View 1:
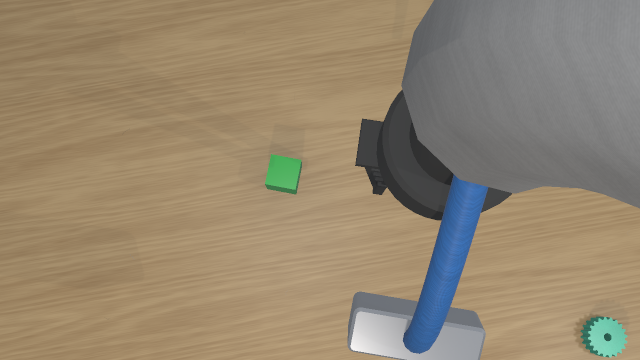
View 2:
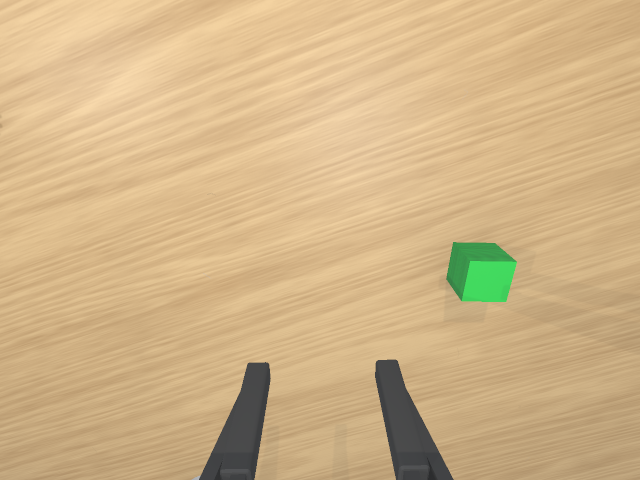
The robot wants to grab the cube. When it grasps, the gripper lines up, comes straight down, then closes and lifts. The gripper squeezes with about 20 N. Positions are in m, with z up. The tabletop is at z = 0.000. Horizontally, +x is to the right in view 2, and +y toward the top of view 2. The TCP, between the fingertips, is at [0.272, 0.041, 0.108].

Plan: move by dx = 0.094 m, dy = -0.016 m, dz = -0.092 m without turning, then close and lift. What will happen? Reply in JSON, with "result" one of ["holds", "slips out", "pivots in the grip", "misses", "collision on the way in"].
{"result": "holds"}

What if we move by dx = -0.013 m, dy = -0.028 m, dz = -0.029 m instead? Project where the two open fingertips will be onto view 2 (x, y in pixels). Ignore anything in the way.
[251, 371] and [330, 370]

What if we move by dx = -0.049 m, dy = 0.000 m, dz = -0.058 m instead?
[182, 281] and [253, 279]

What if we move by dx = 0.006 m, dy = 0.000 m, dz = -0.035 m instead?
[294, 308] and [376, 306]

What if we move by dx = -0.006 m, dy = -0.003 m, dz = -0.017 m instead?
[261, 341] and [352, 340]

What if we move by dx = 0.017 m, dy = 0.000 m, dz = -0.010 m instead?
[322, 349] and [419, 347]

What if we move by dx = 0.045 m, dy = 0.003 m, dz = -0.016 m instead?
[399, 332] and [492, 330]

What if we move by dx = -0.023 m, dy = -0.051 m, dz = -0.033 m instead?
[236, 403] and [309, 402]

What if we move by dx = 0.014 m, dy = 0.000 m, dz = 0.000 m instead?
[313, 370] and [418, 368]
